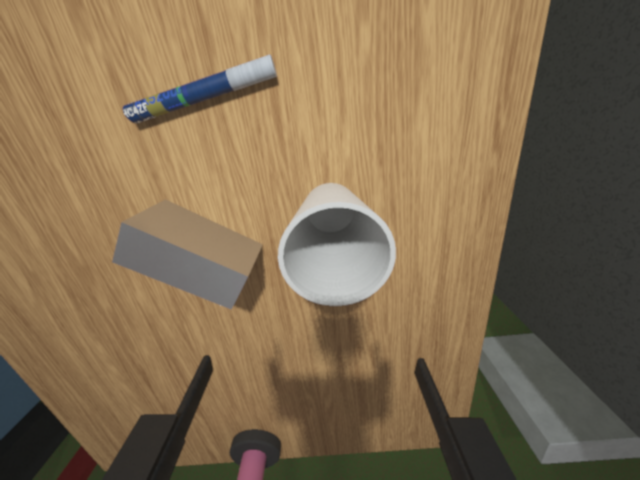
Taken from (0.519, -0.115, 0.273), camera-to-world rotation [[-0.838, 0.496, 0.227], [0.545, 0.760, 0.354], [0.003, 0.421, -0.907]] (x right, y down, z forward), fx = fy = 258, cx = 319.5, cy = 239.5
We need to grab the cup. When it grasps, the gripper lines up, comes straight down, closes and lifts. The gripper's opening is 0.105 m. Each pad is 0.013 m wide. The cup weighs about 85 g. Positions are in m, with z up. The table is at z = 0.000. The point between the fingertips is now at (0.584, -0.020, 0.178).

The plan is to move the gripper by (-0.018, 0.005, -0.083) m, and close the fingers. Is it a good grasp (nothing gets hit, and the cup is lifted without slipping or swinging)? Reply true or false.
true

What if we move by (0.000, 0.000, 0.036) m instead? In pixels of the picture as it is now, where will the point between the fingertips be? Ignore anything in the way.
(312, 442)

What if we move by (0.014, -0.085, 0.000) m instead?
(173, 256)

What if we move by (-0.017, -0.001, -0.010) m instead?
(340, 334)

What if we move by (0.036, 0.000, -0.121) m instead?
(285, 272)
